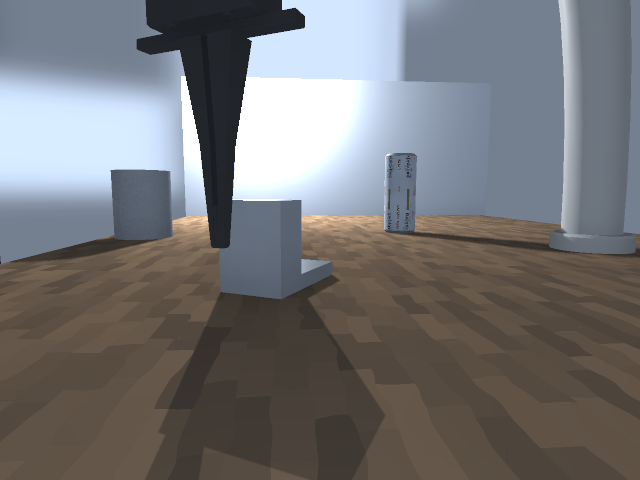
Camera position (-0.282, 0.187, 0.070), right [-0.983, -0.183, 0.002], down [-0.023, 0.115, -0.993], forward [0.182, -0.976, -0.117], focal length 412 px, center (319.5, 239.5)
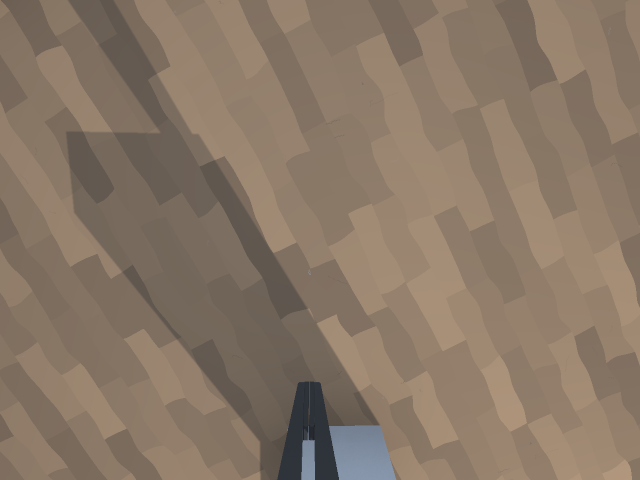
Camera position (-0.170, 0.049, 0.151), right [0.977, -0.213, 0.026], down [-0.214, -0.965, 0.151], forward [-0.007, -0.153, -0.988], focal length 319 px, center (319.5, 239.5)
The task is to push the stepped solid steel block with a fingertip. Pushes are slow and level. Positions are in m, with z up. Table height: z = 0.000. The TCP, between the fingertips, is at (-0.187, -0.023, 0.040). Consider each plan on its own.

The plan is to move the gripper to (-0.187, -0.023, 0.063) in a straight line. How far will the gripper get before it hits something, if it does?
All the way

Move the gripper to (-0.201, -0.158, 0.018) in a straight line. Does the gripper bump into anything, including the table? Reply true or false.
true

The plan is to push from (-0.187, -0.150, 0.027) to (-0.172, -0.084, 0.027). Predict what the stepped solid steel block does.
It slides, and turns counterclockwise by about 30° (seen from above).

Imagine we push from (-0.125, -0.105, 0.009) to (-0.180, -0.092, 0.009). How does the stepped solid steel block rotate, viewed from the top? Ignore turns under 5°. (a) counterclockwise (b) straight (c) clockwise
a

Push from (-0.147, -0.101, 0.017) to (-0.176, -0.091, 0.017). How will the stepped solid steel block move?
It slides, and turns counterclockwise by about 10° (seen from above).

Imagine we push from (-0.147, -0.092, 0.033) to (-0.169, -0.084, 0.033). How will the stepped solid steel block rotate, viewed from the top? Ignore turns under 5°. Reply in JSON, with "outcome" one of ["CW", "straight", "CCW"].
{"outcome": "CCW"}
